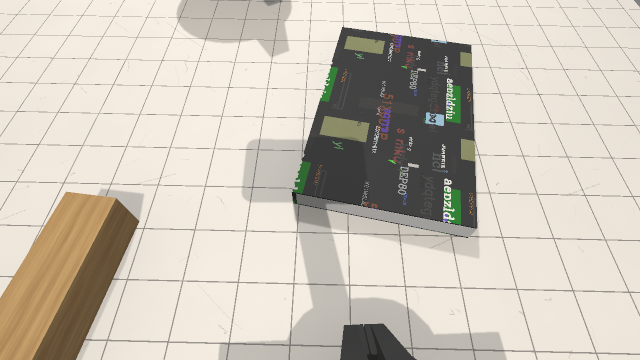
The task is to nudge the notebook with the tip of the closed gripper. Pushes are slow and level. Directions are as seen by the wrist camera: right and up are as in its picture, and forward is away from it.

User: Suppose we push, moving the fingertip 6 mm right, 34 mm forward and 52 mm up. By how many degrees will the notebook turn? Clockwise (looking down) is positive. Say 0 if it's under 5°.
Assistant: 0

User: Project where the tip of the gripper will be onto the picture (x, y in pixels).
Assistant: [366, 192]
